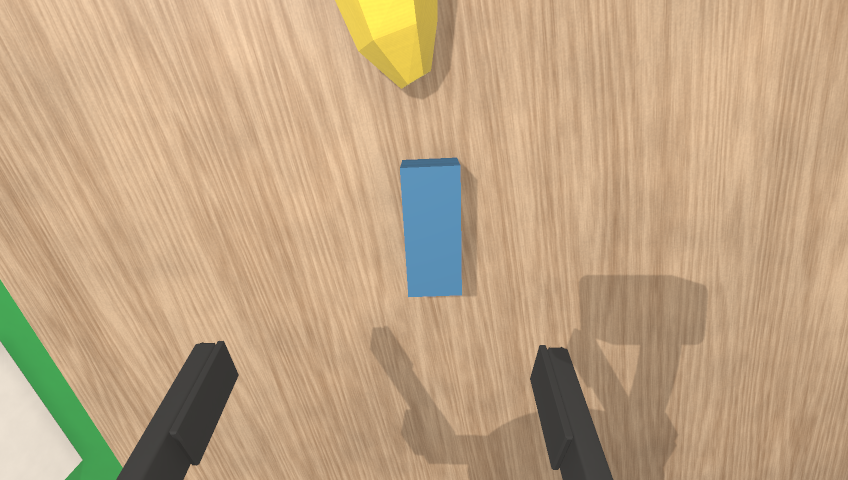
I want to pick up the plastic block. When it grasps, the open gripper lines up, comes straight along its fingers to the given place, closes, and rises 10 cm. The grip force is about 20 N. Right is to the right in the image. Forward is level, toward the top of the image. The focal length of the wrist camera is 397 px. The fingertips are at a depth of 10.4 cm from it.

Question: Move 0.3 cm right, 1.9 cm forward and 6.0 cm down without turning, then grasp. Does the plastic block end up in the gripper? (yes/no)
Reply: yes

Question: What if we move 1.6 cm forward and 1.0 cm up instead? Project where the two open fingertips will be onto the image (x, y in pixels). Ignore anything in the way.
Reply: [200, 328] and [552, 332]

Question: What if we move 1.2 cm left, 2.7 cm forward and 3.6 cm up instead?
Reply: [15, 360] and [535, 367]
